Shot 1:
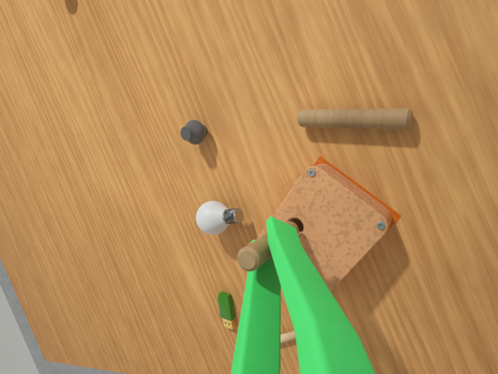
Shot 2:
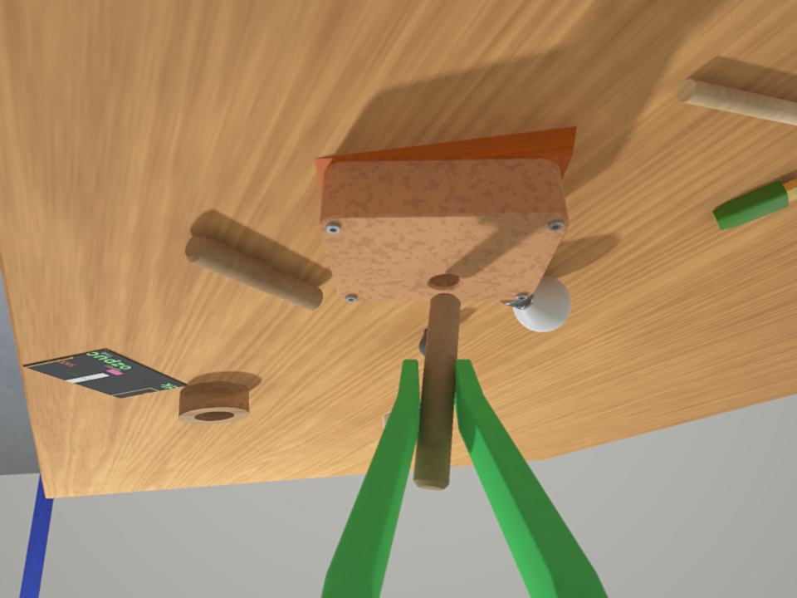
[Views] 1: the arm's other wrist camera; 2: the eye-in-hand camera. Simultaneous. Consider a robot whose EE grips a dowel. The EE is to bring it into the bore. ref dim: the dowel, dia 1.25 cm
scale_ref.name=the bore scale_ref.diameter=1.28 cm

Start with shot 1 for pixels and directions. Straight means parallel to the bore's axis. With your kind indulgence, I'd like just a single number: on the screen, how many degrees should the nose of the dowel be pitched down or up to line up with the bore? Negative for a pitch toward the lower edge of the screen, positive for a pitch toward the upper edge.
+4°

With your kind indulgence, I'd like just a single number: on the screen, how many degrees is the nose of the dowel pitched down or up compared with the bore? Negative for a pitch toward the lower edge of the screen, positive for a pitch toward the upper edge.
-4°

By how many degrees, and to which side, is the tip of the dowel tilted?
5° to the left

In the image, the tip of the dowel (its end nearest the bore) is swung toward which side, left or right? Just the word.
left
